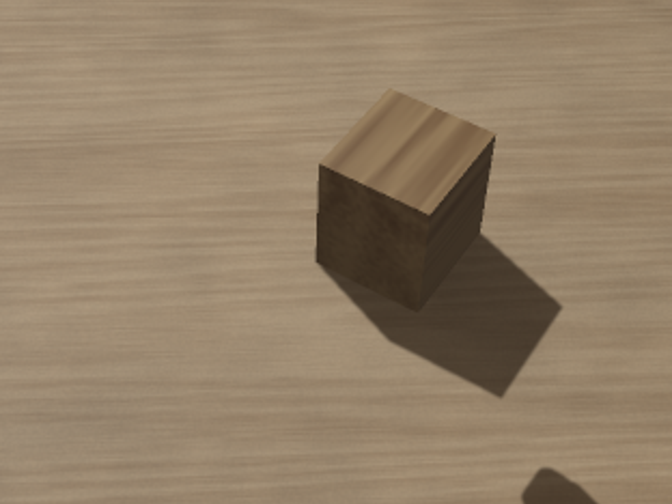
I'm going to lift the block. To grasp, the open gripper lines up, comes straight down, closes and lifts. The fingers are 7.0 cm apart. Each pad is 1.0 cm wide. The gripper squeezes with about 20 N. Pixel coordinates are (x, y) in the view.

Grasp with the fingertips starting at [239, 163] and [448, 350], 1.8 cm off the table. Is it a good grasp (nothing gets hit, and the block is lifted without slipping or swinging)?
No
